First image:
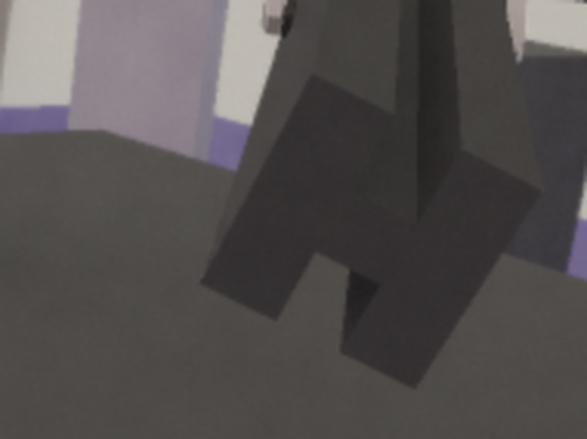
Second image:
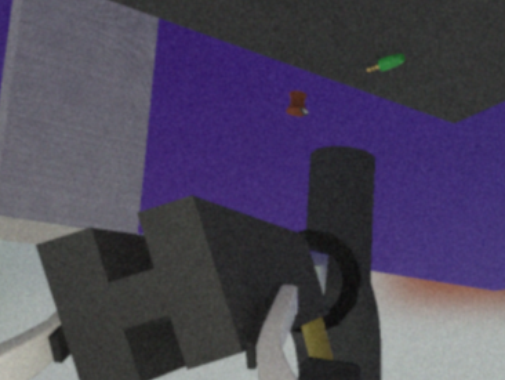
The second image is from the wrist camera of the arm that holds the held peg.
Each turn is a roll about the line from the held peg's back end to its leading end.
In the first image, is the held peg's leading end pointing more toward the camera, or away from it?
Toward
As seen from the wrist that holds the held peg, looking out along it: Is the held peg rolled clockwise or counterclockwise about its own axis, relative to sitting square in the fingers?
Counterclockwise
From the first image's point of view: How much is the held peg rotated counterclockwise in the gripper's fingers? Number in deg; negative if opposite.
-19
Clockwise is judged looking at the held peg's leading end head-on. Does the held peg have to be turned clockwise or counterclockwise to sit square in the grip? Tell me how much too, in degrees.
19° counterclockwise
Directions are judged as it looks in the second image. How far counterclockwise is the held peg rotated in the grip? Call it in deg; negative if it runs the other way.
19
